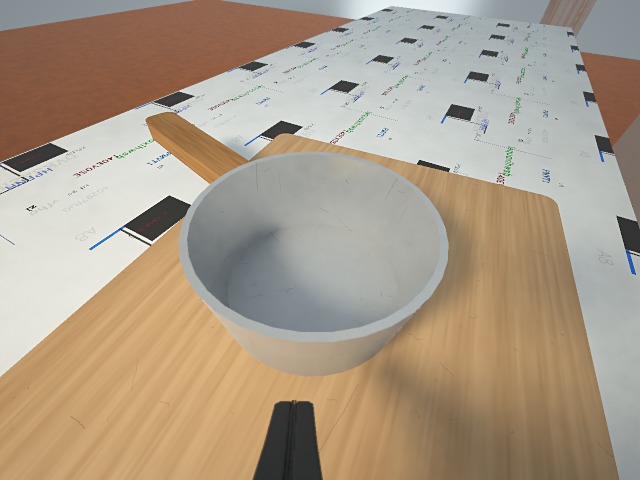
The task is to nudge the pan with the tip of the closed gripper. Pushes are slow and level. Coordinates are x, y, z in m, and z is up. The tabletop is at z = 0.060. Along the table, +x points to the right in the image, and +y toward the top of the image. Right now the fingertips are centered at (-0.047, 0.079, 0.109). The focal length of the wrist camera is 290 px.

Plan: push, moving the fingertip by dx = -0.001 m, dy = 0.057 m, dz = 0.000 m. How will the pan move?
It slides along with almost no turn.

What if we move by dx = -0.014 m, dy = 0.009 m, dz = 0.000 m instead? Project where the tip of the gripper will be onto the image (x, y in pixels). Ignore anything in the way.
(253, 374)

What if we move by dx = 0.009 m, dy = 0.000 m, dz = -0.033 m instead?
(319, 430)
